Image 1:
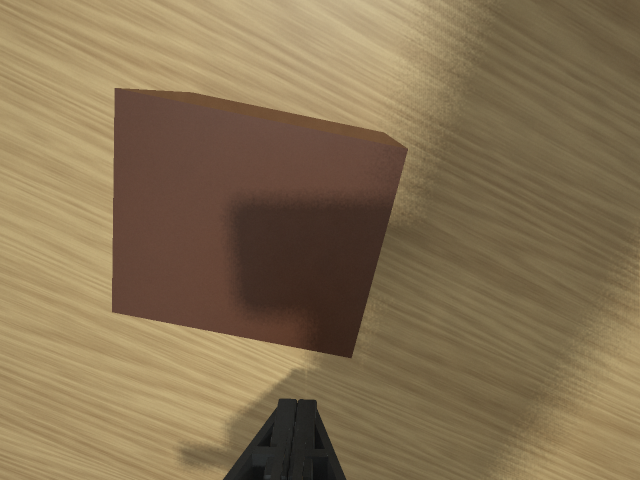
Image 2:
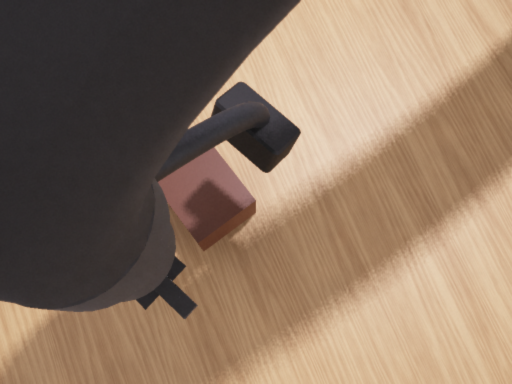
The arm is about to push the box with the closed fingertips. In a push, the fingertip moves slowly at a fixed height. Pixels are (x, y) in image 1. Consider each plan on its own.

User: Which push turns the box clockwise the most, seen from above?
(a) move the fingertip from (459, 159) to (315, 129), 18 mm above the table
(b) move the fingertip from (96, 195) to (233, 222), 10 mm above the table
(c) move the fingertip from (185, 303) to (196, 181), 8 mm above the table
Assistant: (c)
